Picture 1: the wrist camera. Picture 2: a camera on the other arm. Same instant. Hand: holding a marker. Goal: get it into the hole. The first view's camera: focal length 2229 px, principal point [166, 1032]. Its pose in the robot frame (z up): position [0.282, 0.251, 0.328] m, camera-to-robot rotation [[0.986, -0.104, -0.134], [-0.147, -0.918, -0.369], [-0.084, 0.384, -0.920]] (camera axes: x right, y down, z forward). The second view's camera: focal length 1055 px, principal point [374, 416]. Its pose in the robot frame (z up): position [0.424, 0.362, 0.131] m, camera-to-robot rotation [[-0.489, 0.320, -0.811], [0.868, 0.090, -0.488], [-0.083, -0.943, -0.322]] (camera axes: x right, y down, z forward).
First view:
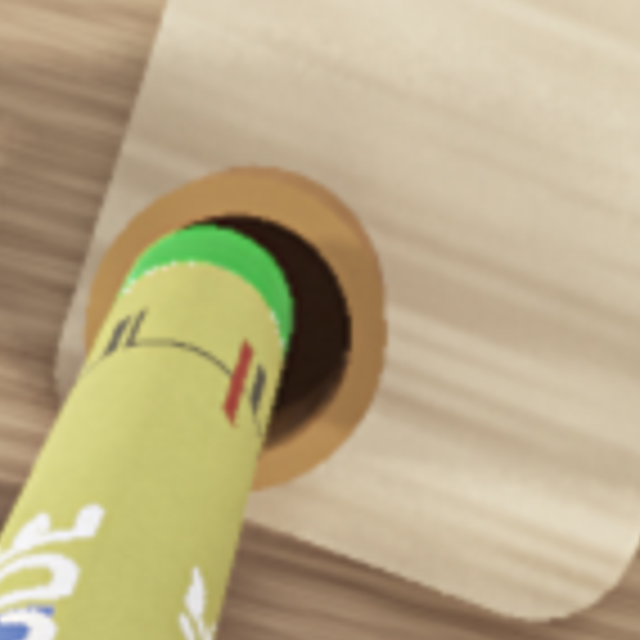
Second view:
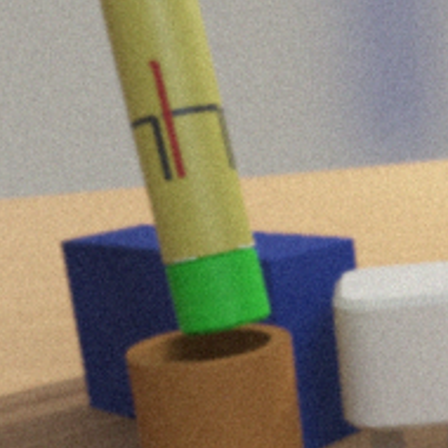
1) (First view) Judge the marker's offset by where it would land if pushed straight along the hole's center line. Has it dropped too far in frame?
No
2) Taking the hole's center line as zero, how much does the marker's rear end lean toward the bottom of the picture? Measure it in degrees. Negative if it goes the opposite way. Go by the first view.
11.0
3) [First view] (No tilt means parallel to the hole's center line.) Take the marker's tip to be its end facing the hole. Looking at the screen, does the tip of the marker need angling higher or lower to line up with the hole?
Lower
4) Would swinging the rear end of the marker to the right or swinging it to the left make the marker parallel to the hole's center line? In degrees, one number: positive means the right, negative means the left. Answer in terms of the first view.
2.1
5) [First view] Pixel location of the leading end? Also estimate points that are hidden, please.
[207, 313]
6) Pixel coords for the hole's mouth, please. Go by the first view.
[234, 338]
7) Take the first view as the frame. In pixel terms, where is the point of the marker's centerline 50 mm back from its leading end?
[147, 477]
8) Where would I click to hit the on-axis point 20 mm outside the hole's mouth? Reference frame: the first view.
[223, 357]
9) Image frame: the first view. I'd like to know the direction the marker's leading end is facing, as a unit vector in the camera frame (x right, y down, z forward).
[0.12, -0.55, 0.83]
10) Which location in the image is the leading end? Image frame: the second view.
[226, 326]
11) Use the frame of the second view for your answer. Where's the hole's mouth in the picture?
[209, 344]
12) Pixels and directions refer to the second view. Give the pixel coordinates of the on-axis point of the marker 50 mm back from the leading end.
[165, 69]
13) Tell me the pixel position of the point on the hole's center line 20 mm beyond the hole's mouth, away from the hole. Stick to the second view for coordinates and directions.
[195, 244]
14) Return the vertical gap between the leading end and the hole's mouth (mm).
3.2 mm
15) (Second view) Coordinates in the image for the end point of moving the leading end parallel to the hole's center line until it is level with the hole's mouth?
[228, 342]
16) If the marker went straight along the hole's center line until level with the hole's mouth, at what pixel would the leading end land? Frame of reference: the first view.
[209, 310]
